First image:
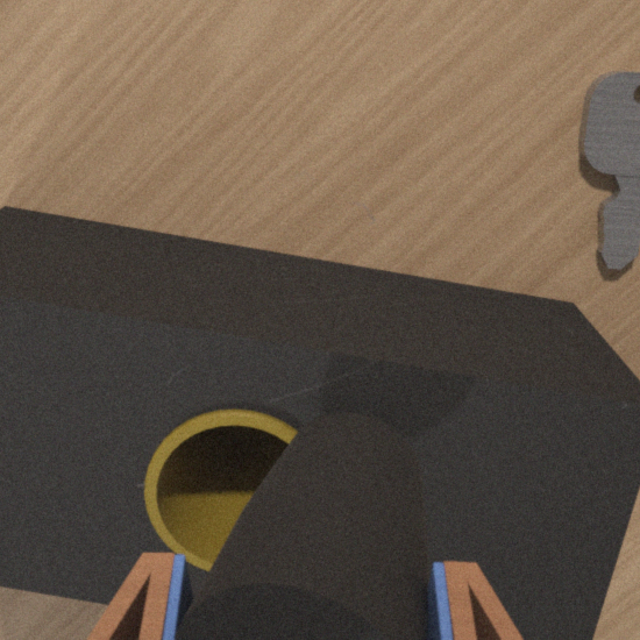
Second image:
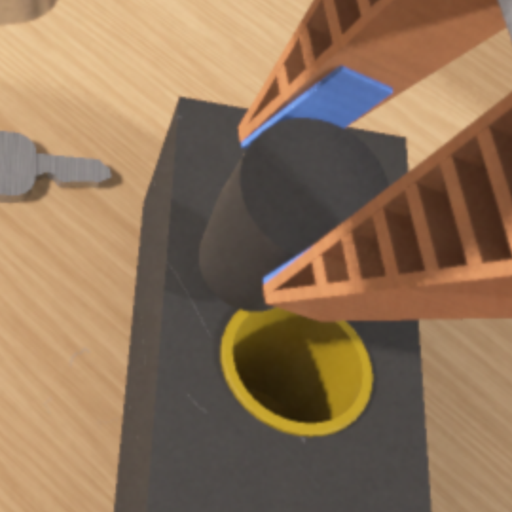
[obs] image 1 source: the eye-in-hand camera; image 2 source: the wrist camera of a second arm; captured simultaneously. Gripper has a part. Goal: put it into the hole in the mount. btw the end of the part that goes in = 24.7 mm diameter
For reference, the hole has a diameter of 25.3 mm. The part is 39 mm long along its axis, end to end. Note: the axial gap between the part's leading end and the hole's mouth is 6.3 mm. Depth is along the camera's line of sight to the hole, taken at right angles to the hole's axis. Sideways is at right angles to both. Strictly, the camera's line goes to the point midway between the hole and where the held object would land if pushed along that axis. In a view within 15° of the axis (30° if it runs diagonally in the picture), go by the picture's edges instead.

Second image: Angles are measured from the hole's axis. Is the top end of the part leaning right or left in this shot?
Right.

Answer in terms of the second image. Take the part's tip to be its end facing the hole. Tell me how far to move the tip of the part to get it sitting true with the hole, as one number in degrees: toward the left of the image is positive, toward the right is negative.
-7.1°

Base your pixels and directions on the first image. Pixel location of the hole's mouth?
[236, 498]

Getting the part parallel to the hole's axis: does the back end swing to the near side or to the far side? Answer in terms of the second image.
Far side

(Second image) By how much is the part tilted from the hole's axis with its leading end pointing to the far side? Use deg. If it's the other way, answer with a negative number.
9.5

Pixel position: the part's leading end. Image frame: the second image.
[249, 262]

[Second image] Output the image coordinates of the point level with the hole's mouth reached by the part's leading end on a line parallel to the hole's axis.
[241, 278]

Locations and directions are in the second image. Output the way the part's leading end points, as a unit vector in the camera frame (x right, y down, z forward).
[-0.12, 0.45, 0.89]

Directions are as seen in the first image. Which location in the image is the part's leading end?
[353, 474]

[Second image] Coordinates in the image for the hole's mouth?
[297, 361]

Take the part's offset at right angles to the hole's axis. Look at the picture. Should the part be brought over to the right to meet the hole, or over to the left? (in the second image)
right

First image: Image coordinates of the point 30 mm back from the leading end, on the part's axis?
[309, 631]

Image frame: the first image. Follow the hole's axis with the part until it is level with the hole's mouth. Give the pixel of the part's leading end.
[351, 451]

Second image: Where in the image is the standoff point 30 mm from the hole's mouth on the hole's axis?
[346, 282]

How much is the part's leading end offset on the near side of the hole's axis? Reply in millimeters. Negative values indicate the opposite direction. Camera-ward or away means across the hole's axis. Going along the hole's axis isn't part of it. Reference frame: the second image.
-10

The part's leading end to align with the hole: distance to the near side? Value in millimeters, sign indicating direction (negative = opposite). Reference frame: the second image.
10
